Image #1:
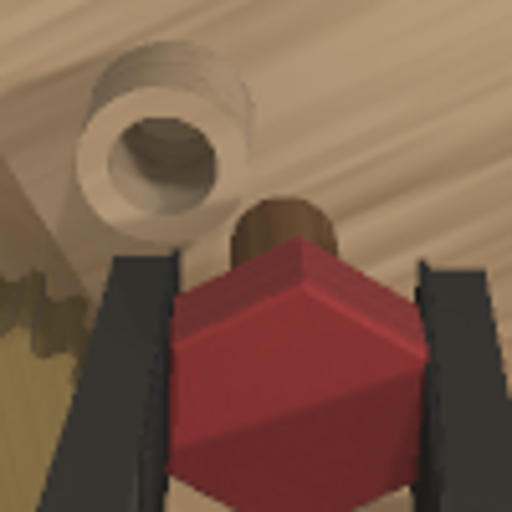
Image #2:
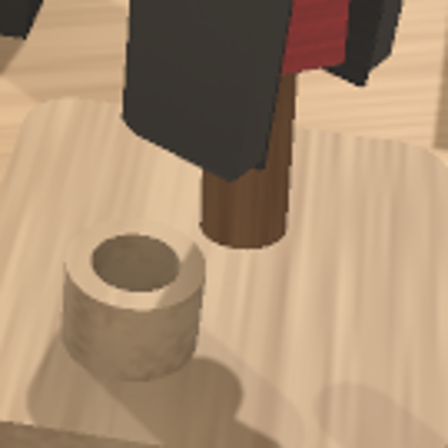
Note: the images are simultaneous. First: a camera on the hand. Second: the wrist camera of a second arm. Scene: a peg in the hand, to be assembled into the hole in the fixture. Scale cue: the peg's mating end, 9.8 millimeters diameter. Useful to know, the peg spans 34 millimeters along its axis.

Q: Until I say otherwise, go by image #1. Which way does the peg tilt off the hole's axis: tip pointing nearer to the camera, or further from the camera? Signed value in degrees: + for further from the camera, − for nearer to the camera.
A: 6.3
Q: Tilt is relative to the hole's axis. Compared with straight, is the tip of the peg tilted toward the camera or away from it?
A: The tip is tilted 6.3° away from the camera.
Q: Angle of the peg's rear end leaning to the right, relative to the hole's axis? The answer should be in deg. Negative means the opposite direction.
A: 2.0
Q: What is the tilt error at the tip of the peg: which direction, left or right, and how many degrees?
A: Left, 2.0°
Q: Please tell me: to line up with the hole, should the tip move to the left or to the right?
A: Left
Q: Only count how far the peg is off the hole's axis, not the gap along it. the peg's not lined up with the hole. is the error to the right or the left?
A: to the right
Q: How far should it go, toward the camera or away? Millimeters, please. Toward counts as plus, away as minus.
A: +5.8 mm
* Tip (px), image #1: (283, 246)
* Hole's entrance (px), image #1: (162, 166)
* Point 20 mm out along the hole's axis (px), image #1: (144, 275)
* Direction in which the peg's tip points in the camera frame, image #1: [-0.01, -0.31, 0.95]
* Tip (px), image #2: (243, 225)
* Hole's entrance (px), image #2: (135, 262)
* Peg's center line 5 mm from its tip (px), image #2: (245, 188)
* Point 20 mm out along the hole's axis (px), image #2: (149, 116)
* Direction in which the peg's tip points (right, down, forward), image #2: [0.02, 0.84, 0.54]
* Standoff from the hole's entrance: 2.1 mm
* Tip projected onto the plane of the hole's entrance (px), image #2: (240, 240)
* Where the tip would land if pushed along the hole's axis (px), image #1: (284, 235)
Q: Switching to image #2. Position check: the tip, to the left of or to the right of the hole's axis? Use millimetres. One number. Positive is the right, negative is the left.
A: 11.4
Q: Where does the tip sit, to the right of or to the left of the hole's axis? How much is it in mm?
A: 11.4 mm right
